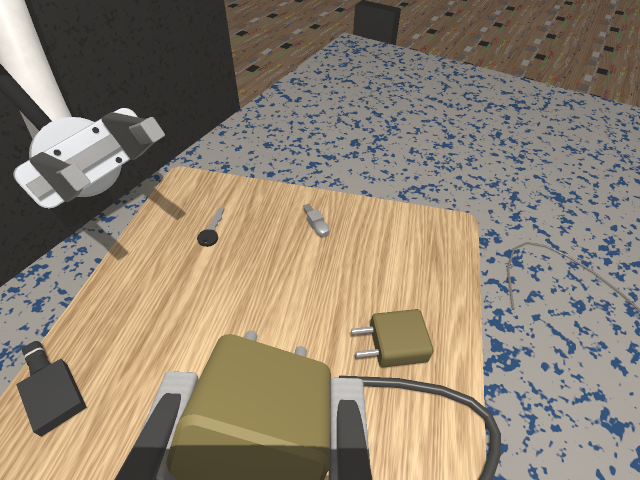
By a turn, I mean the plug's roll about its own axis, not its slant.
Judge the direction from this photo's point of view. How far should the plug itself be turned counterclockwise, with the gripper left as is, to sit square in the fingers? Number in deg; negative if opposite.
+17
